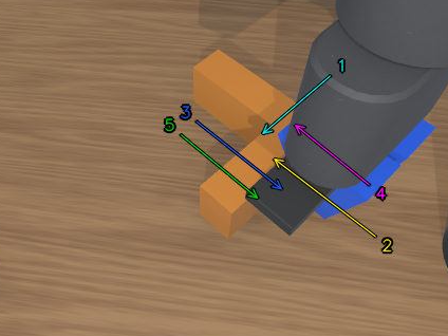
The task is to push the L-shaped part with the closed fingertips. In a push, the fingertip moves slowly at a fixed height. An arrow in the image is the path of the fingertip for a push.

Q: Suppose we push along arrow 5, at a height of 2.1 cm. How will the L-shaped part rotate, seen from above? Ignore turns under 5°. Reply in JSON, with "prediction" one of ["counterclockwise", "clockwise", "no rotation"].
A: {"prediction": "counterclockwise"}
